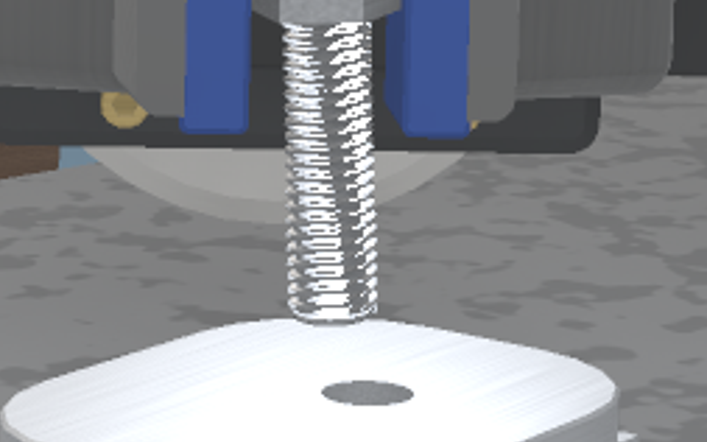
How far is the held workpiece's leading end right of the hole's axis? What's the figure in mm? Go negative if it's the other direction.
-3.3
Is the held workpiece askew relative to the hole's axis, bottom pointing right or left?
Right
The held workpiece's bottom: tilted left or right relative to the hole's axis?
Right
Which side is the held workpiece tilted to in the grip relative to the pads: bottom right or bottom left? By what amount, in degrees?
Right, 3°
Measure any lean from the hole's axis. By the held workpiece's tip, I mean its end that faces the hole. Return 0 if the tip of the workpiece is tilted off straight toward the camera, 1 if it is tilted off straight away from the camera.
1
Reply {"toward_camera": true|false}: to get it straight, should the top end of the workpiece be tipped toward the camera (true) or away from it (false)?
{"toward_camera": false}
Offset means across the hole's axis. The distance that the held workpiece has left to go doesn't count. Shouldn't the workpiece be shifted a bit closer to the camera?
Yes
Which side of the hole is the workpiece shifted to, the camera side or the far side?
The far side, 2.2 mm.
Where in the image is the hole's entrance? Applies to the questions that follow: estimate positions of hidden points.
(367, 393)
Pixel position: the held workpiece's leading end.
(332, 313)
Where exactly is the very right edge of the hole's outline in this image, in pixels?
(414, 394)
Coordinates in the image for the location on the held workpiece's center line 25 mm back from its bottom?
(327, 41)
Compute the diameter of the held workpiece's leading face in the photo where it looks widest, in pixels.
86 px
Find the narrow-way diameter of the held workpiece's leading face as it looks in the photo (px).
28 px
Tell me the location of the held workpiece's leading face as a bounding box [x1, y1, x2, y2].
[289, 299, 375, 327]
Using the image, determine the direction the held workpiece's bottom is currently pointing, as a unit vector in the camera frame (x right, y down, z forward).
[0.01, 0.96, 0.27]
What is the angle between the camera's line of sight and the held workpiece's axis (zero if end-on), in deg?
71°
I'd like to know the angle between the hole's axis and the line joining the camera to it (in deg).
74°
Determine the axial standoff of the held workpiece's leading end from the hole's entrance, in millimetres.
6.7 mm
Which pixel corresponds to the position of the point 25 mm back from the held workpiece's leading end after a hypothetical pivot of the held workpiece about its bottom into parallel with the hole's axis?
(339, 36)
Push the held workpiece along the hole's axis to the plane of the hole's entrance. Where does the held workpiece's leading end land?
(330, 385)
